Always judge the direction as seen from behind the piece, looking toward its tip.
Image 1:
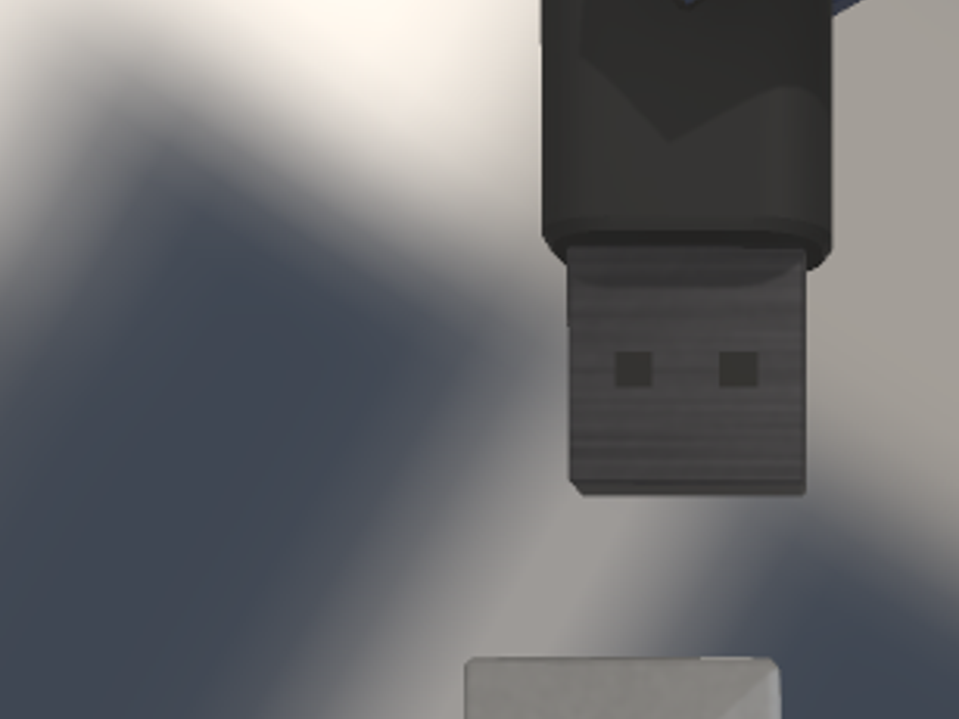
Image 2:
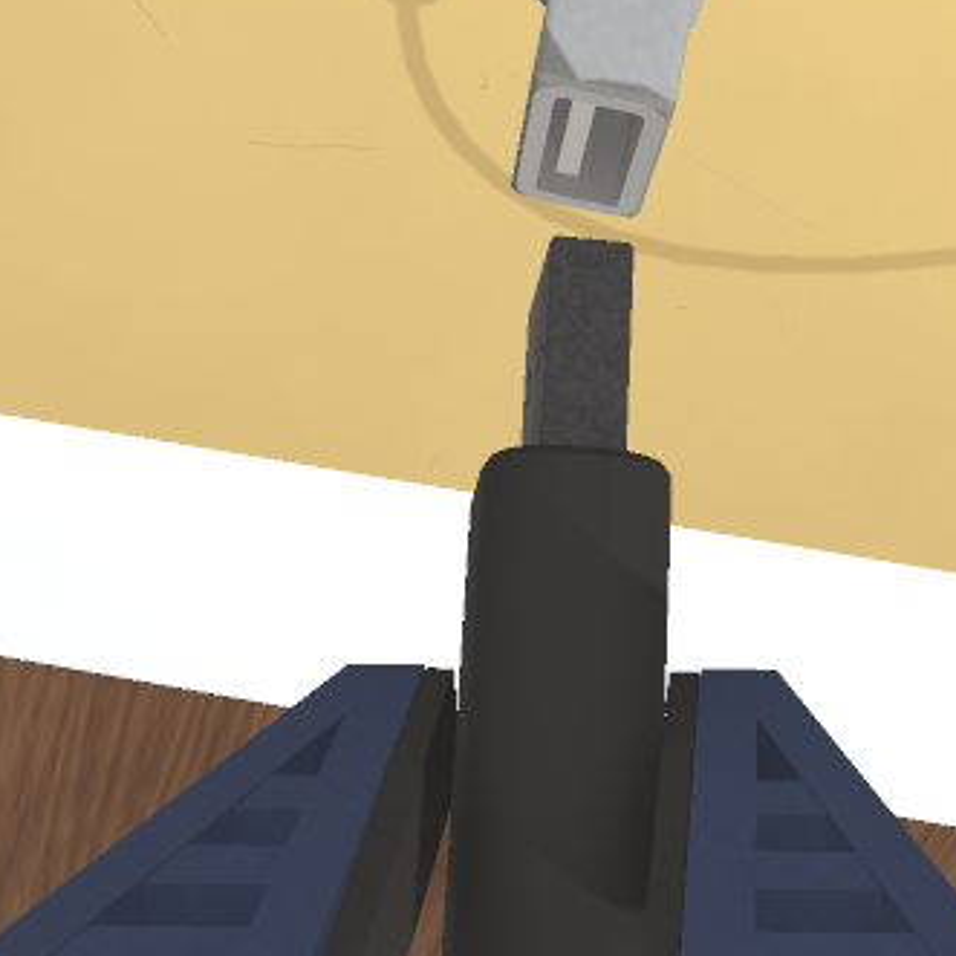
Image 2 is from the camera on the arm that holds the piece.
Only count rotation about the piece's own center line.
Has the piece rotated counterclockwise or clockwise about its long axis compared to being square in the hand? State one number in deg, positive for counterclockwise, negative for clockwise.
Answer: -12
